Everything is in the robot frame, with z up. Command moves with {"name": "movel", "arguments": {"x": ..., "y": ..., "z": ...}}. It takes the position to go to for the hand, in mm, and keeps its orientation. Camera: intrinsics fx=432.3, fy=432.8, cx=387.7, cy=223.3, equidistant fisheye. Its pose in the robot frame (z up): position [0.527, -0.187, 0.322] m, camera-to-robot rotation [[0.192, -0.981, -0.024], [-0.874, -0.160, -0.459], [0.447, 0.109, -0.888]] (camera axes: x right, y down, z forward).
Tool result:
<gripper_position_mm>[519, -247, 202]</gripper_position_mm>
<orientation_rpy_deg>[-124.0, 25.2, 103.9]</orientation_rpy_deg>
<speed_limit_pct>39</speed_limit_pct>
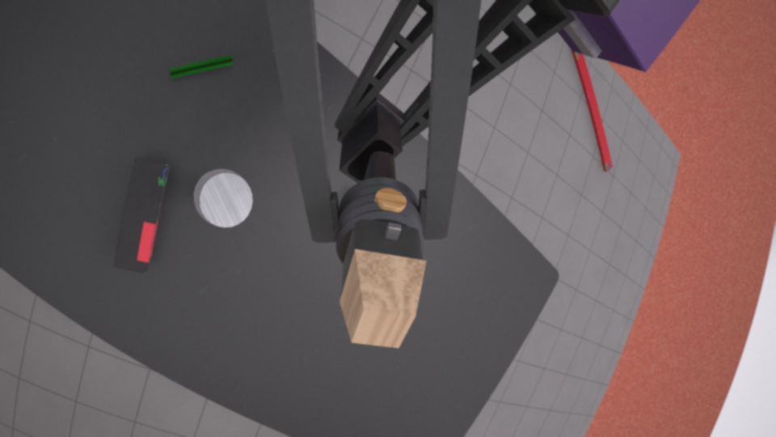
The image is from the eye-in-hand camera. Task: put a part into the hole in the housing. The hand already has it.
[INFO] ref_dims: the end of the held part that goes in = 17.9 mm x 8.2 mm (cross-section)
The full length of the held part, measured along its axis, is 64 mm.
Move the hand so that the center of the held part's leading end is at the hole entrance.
{"name": "movel", "arguments": {"x": 524, "y": -248, "z": 192}}
